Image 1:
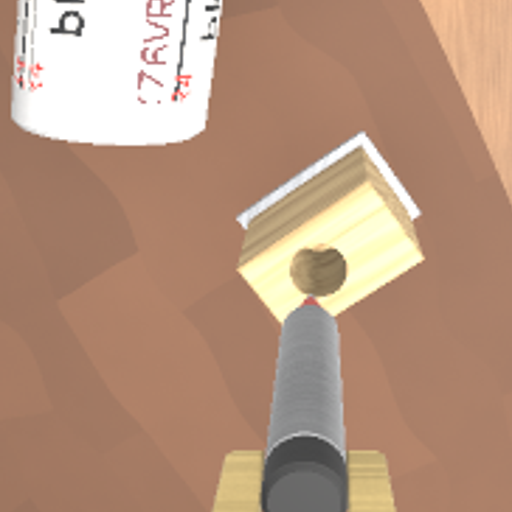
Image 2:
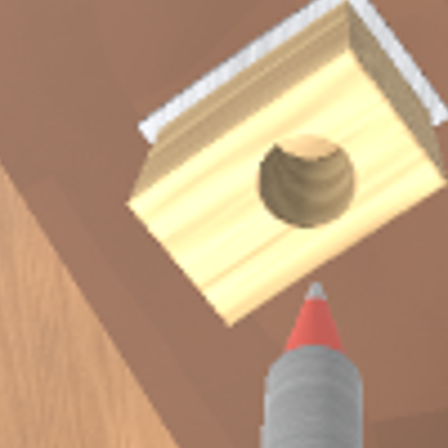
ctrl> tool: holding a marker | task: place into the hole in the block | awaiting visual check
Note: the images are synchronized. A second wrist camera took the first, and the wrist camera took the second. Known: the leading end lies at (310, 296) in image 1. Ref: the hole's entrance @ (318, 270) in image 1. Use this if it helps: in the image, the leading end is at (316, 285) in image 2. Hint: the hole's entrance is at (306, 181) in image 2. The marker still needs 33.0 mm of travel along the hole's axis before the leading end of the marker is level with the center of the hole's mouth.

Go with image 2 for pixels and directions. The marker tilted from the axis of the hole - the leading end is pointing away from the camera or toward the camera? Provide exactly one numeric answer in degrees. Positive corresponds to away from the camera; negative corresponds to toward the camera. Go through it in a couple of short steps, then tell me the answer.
Leading end at (316, 285)
30 mm back along its center line: (313, 394)
If it were straight, that would be at (313, 372)
The difference has a component of 22.3 px away from the camera
At about 7.21 px/mm, that's 22.3 / 7.21 = 3.1 mm
Its back end leans asin(3.1 / 30) = 6° that way, so its leading end points toward the camera
Answer: -6

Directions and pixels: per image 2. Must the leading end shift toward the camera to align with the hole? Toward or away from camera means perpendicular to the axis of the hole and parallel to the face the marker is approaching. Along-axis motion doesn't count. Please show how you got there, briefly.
Image 2: leading end at (316, 285), hole at (306, 181)
Image 1: leading end at (310, 296), hole at (318, 270)
Let g be the gap along the axis, d the offset away from image 2's camera, and s the offset to the right in image 2
s ≈ 2.0 mm
In image 2 it looks 14.8 mm out along the axis: 0.3 g + 0.96 d - 0.01 s = 14.8
In image 1 it looks 6.3 mm out along the axis: 0.34 g - 0.94 d - 0.03 s = 6.3
Solving: g = 32.9 mm, d = 5.1 mm
Answer: Yes

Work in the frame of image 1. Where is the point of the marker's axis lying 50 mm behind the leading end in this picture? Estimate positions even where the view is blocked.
(308, 367)

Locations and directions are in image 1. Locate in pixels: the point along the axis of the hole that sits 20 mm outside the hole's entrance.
(318, 297)

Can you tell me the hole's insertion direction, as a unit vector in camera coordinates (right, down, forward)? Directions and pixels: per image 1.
[0.00, -0.54, 0.84]

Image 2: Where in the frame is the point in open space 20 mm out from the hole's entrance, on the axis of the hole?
(304, 221)

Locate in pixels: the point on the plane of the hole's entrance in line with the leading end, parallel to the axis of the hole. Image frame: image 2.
(318, 212)

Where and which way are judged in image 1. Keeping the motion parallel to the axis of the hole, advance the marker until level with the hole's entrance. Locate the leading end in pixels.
(312, 252)

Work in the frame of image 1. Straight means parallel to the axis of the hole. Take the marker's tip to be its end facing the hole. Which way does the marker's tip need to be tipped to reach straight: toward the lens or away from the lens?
Toward the lens, by 6°.

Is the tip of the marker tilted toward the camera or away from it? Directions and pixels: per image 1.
away

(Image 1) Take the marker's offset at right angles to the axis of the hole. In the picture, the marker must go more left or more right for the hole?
More right
